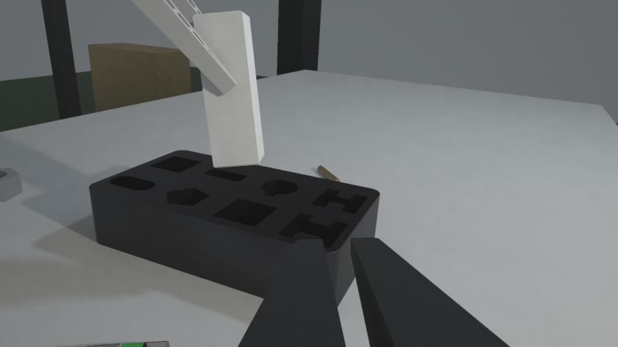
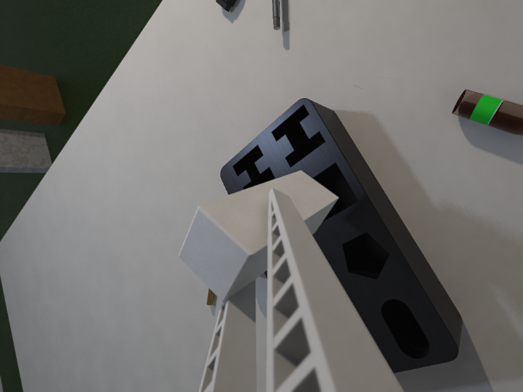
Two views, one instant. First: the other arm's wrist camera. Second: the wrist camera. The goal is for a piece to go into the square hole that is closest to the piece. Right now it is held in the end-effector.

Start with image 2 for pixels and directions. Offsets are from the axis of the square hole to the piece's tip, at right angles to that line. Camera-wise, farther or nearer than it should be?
Nearer
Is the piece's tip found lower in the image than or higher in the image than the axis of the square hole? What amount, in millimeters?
4.4 mm lower
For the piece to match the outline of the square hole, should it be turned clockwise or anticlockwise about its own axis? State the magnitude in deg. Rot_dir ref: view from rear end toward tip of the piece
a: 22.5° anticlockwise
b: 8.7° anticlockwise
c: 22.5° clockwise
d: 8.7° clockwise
c
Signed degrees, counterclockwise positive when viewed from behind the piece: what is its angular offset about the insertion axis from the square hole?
+22.5
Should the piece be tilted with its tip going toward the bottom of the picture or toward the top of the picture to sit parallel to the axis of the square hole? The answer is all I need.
Down
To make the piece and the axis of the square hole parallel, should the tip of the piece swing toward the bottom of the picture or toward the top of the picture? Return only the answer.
Down
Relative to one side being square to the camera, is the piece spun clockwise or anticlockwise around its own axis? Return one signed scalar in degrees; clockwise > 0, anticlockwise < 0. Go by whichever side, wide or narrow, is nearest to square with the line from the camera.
-25.8
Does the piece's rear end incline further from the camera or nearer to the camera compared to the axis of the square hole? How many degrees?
1.0° nearer
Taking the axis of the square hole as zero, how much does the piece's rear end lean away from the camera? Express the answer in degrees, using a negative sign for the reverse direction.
-1.0
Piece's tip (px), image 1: (240, 161)
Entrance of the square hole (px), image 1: (246, 211)
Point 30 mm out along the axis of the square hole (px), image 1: (246, 172)
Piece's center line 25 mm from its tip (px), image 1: (235, 125)
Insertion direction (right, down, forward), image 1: [-0.05, 0.93, 0.36]
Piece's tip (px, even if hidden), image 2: (308, 201)
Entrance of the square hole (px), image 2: (328, 192)
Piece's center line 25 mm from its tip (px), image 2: (291, 211)
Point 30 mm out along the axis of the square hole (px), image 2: (310, 194)
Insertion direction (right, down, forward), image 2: [0.59, -0.05, 0.81]
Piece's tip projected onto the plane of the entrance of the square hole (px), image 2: (331, 198)
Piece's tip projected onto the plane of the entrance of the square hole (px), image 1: (240, 210)
